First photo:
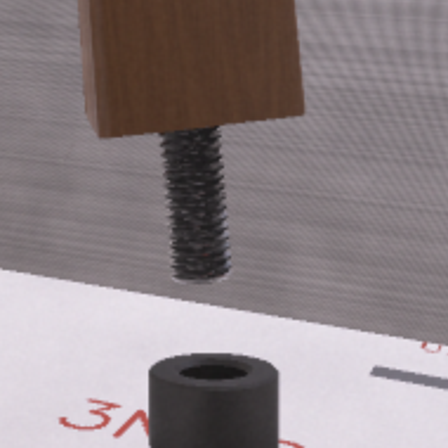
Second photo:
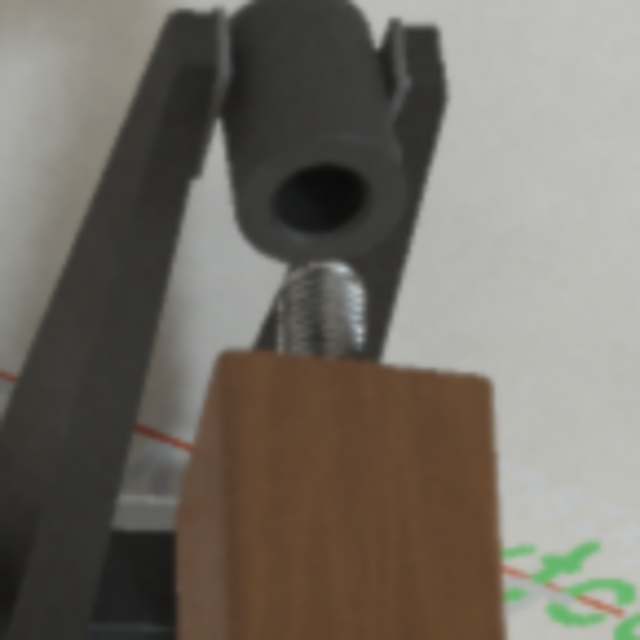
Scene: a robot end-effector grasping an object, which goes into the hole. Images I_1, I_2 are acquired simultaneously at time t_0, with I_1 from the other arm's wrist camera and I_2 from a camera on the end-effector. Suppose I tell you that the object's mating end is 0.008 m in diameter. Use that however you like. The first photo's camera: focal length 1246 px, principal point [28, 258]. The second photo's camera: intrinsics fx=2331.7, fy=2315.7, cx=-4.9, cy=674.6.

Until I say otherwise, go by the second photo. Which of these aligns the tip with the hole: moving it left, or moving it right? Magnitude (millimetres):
Right, 1.5 mm
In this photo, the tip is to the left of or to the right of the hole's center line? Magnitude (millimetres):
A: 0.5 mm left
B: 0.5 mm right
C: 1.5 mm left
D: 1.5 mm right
C
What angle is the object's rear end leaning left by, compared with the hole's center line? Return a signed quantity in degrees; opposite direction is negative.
5
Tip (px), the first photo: [201, 276]
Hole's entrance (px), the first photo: [213, 368]
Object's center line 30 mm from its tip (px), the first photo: [182, 38]
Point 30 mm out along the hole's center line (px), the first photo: [212, 136]
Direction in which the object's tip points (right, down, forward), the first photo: [0.11, 0.97, 0.23]
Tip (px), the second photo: [321, 290]
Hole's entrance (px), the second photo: [320, 204]
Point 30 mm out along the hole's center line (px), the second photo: [361, 423]
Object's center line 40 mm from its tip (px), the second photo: [335, 625]
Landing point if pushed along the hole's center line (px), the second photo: [305, 205]
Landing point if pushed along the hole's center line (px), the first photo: [202, 369]
